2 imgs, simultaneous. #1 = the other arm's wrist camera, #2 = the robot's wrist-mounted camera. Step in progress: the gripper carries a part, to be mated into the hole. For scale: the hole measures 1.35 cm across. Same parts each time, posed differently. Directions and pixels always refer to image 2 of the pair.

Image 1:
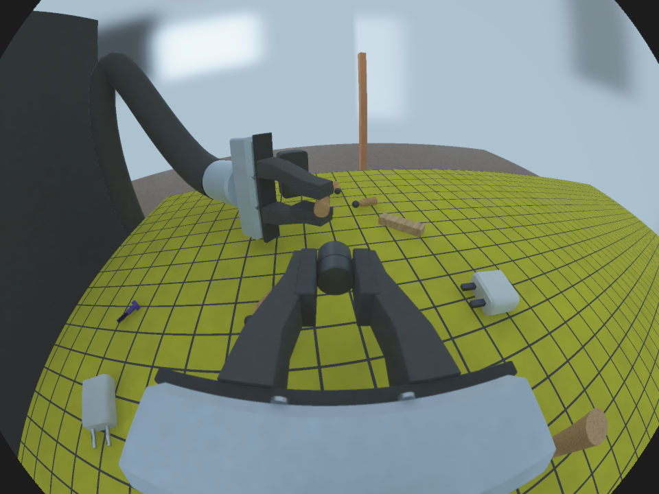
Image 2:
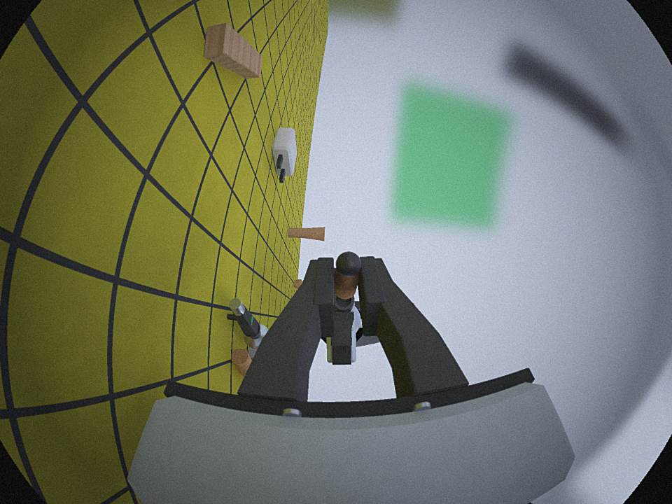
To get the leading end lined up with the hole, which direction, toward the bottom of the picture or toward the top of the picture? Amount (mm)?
Up, 8.5 mm
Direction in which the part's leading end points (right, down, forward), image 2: [0.00, 0.46, 0.89]
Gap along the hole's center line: 66.1 mm

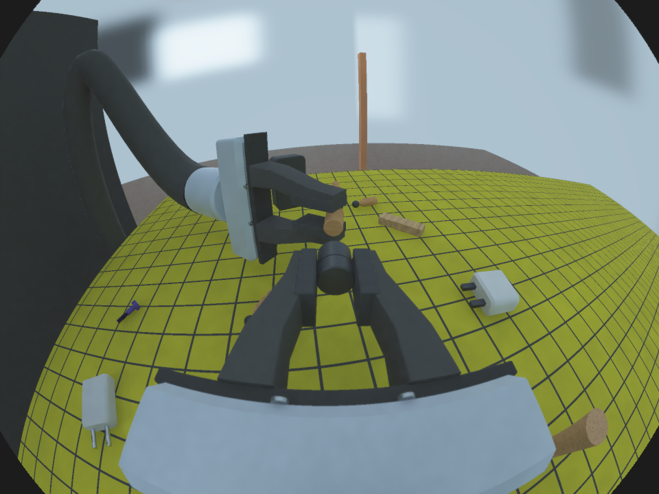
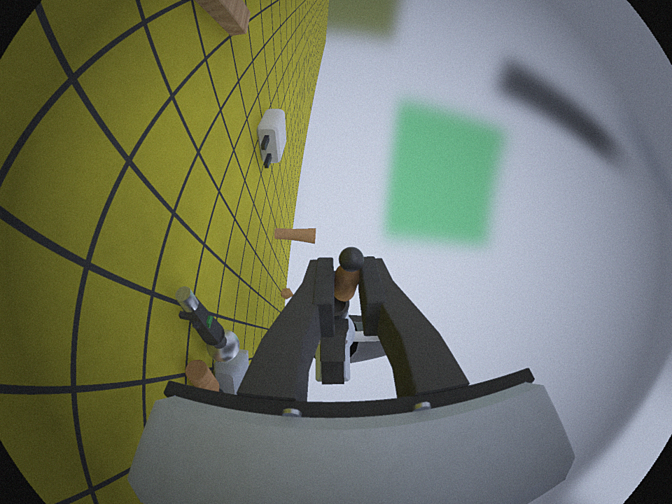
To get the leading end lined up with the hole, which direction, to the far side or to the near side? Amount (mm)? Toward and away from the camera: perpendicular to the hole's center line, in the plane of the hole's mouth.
Near side, 0.5 mm
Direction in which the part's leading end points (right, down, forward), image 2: [-0.06, 0.55, 0.83]
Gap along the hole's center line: 25.3 mm

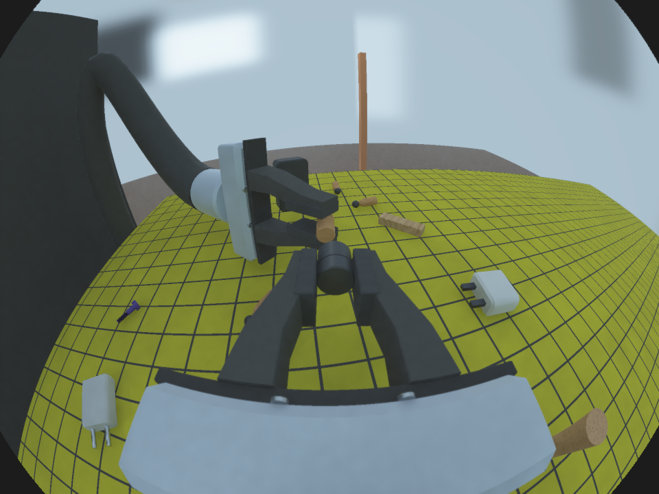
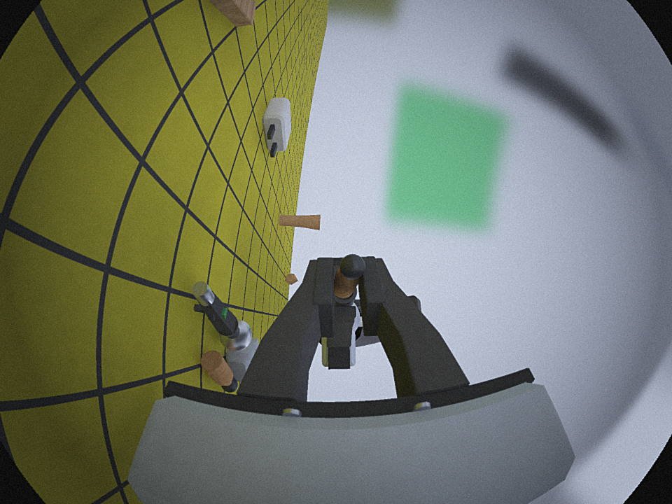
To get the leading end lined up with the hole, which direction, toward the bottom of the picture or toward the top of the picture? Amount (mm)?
Up, 5.0 mm
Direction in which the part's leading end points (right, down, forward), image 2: [-0.09, 0.41, 0.91]
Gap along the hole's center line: 27.0 mm

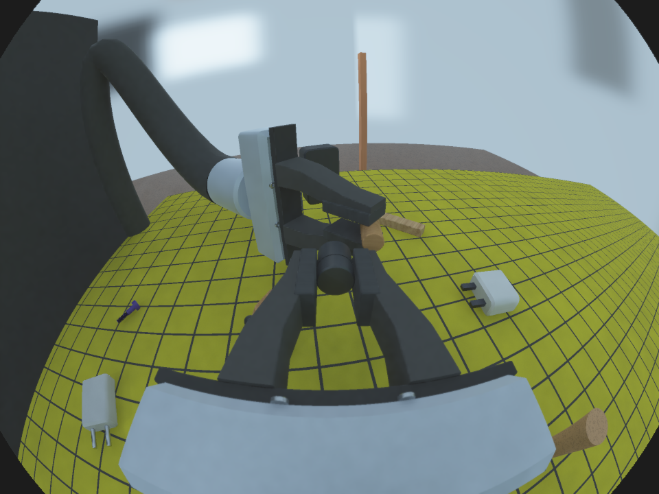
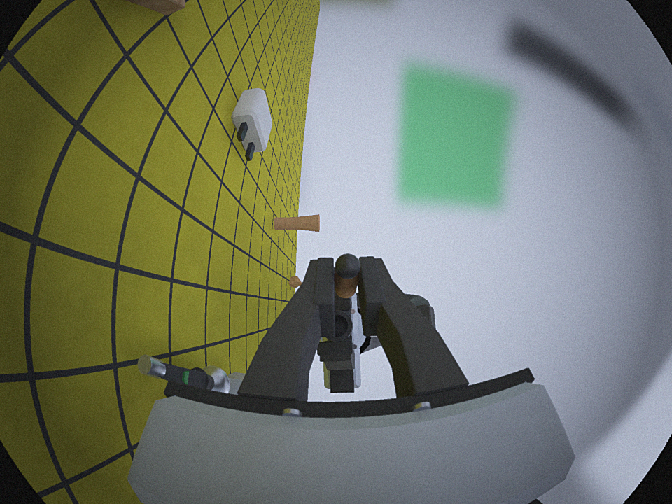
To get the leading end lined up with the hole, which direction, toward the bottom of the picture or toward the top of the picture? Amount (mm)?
Down, 22.4 mm
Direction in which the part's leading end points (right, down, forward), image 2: [0.02, 0.42, 0.91]
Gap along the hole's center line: 2.0 mm

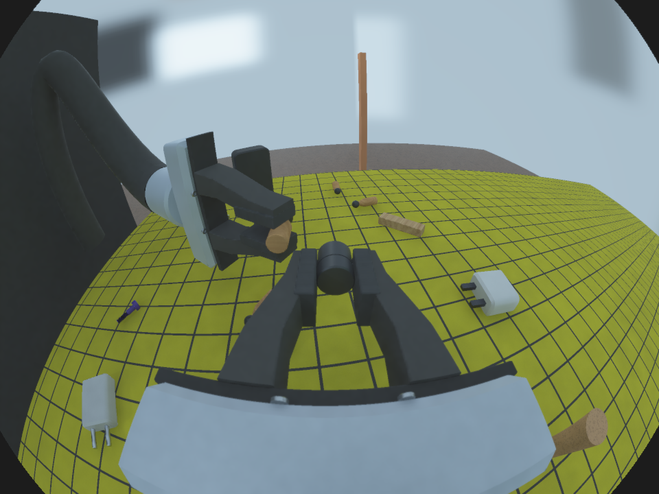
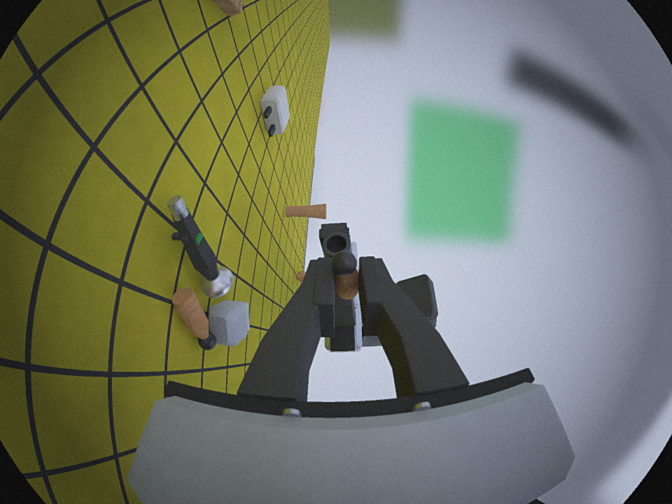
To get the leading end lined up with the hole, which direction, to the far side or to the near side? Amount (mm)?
Far side, 33.1 mm
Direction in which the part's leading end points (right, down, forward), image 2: [0.09, 0.47, 0.88]
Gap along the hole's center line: 1.4 mm

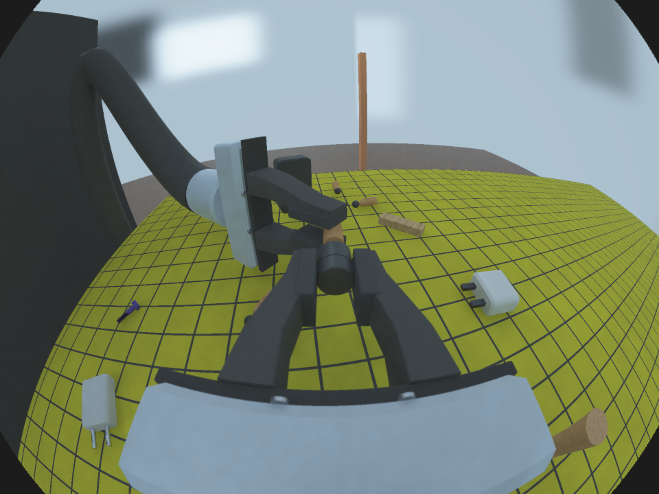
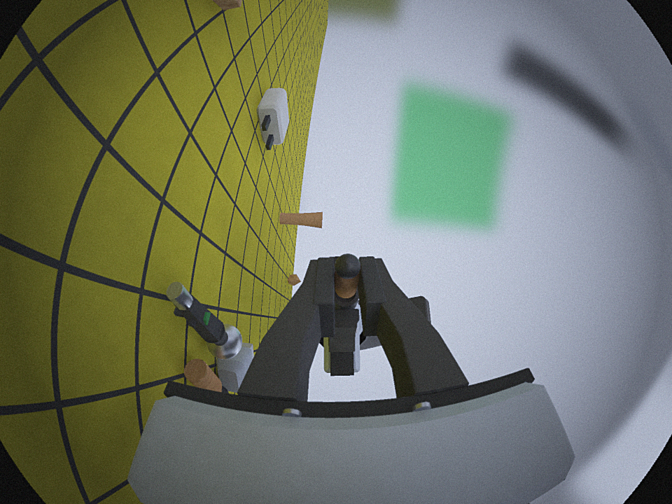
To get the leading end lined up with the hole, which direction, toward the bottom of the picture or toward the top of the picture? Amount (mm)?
0.0 mm
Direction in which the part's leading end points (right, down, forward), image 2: [0.02, 0.42, 0.91]
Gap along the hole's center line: 10.8 mm
